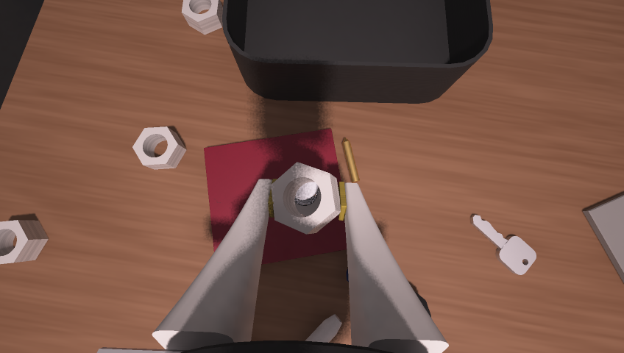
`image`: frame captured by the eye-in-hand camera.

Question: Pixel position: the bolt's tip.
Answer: [303, 182]
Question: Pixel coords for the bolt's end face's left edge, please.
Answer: [288, 182]
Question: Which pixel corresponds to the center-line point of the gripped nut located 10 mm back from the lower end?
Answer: [304, 197]
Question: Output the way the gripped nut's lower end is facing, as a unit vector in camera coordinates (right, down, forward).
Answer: [0.29, 0.16, 0.94]
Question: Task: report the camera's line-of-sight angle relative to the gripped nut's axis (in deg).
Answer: 18
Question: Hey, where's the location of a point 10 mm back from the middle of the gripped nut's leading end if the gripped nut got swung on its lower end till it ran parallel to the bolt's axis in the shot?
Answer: [312, 197]
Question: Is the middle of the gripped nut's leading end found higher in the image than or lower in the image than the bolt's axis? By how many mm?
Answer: 8.7 mm lower
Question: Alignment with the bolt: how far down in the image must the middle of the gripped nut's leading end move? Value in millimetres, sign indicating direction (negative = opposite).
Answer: -8.7
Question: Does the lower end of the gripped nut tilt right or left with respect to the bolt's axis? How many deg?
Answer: 18° right
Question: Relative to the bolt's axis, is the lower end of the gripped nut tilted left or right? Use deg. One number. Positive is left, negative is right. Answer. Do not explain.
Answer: -18
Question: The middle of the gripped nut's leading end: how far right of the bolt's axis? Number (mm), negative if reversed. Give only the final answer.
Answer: 3.6
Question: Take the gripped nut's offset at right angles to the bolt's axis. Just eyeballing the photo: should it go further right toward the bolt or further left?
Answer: It should go further left.
